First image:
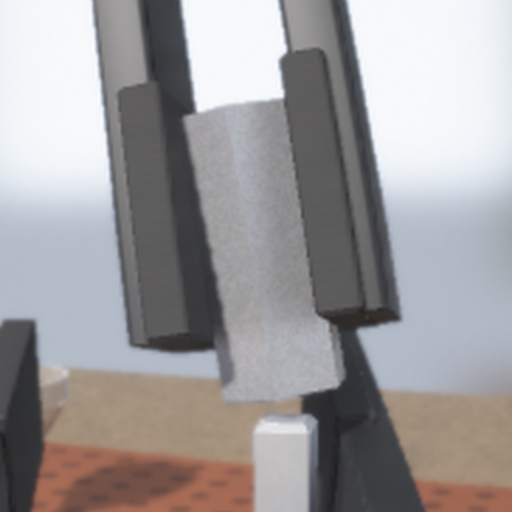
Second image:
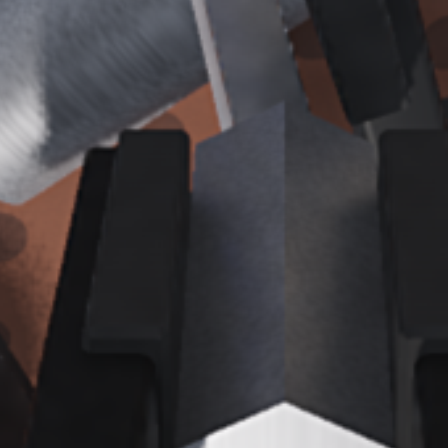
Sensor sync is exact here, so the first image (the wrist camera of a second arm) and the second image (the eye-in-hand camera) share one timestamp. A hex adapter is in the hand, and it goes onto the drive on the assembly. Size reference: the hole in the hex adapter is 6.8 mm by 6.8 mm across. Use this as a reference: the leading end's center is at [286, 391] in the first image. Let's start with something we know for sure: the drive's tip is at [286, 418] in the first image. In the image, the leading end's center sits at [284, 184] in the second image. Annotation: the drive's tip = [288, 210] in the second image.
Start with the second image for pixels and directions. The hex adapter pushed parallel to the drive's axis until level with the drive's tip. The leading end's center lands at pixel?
[280, 167]
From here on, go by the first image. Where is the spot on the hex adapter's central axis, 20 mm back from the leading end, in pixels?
[258, 220]
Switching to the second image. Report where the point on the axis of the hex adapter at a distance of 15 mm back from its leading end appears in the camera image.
[284, 312]
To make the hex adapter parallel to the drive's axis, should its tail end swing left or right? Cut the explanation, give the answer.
right
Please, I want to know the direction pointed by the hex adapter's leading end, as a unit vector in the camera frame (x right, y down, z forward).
[0.00, -0.54, 0.84]
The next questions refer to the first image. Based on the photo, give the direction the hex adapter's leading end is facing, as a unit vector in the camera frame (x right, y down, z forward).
[0.17, 0.99, 0.02]
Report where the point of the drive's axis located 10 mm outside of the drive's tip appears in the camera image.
[285, 330]
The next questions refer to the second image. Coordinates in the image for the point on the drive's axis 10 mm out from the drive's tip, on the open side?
[310, 297]
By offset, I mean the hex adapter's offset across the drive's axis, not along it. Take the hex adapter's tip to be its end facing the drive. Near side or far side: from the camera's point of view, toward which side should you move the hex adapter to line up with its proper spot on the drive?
Far side
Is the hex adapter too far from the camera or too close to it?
Too close to the camera, by 4.3 mm.
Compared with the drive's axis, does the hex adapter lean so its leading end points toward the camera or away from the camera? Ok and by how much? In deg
5° away
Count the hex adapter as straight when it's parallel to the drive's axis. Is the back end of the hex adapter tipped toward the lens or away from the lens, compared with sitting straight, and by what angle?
Toward the lens, 5°
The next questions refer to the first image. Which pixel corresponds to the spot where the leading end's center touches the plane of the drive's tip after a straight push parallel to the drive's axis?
[286, 409]
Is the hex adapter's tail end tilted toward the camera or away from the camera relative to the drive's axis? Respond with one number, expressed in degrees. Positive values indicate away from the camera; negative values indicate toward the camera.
+5
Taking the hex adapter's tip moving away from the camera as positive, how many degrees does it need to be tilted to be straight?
5°
